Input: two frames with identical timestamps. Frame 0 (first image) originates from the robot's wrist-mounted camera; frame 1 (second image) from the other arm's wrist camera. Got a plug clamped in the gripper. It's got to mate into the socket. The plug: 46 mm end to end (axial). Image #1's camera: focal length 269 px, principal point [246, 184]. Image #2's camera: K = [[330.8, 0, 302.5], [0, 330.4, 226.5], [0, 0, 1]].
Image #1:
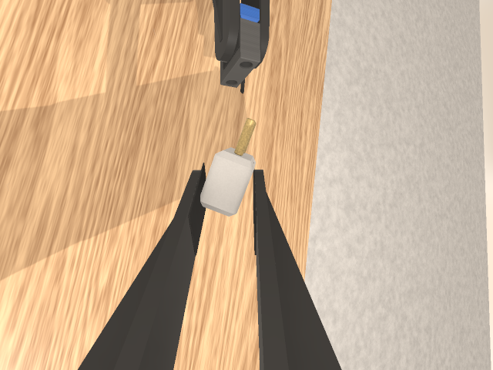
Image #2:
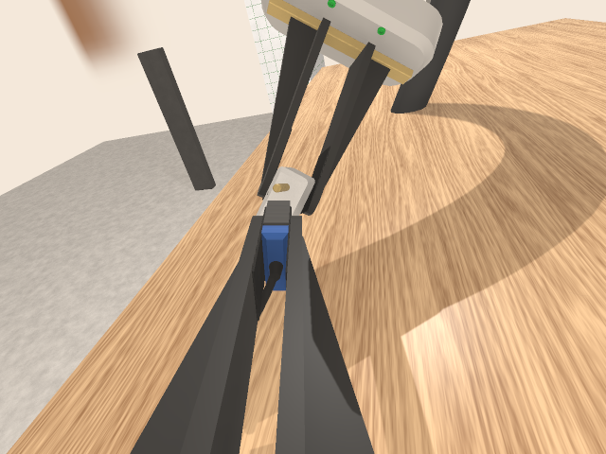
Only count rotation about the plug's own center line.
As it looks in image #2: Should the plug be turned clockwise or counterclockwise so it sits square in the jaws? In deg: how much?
counterclockwise, 3°
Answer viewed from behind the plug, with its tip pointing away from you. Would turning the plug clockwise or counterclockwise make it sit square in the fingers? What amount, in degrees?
clockwise, 3°
